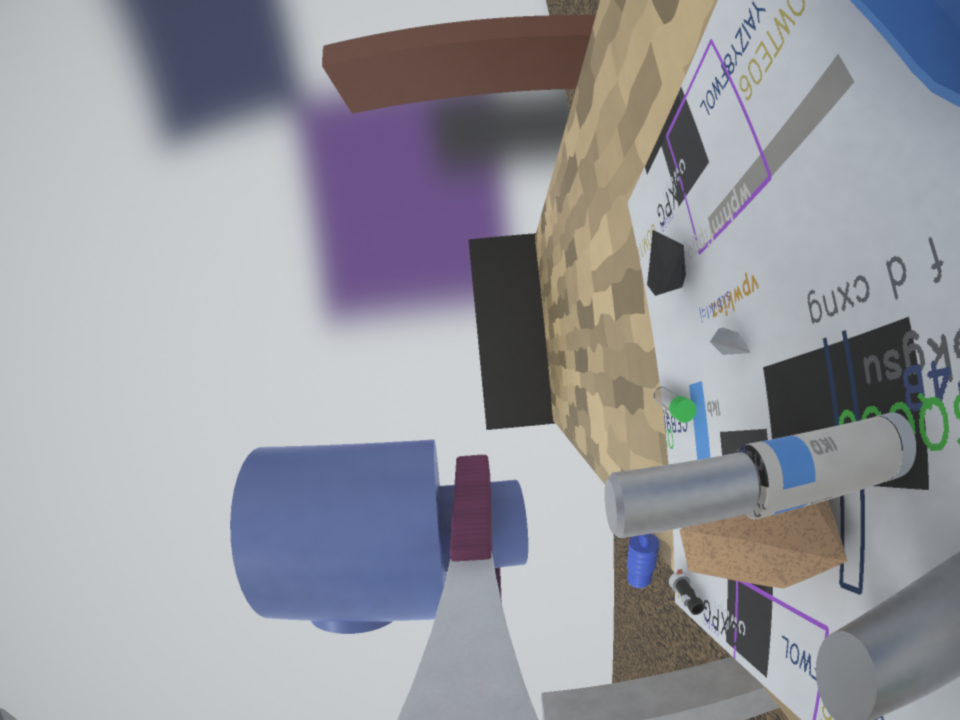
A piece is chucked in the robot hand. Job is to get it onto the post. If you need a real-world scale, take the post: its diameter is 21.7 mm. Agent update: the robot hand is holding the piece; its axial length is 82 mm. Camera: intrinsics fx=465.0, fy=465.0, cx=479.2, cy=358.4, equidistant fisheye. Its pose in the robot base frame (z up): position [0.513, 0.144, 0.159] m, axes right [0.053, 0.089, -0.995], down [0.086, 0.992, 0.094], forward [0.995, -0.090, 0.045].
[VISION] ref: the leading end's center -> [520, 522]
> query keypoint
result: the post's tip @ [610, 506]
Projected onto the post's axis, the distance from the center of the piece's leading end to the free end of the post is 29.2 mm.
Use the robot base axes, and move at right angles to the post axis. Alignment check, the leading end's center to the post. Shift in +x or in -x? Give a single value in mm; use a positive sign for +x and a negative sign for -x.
1
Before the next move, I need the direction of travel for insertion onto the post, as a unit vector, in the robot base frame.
[0.00, 0.00, -1.00]
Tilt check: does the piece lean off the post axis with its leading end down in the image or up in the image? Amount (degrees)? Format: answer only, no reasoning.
Up, 1°
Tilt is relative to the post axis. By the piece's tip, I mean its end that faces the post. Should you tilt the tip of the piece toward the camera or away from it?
toward
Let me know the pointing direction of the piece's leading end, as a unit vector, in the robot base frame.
[0.13, 0.02, -0.99]
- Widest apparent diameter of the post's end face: 54 px
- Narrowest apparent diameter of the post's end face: 11 px
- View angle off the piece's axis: 82°
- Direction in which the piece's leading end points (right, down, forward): [0.99, -0.06, 0.08]
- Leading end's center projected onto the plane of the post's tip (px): [611, 511]
